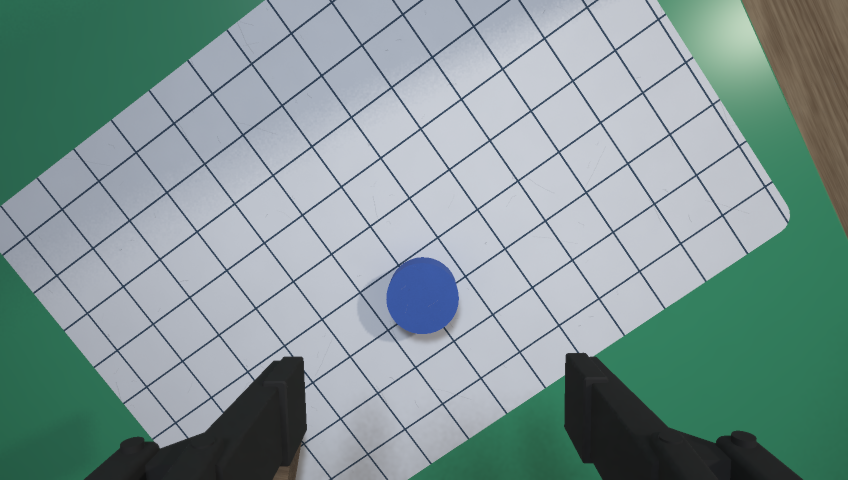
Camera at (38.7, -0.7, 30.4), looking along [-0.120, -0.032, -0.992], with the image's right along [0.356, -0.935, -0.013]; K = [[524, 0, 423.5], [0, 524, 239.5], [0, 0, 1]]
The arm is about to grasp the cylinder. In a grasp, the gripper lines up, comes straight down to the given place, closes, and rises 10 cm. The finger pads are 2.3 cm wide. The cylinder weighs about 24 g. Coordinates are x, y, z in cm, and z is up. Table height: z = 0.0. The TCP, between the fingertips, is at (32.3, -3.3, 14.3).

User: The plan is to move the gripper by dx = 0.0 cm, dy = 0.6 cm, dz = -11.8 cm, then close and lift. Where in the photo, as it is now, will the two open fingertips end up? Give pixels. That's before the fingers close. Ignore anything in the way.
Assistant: (347, 301) and (500, 299)

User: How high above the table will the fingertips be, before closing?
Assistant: 2.6 cm

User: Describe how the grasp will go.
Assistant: The fingers miss it, and close on air.
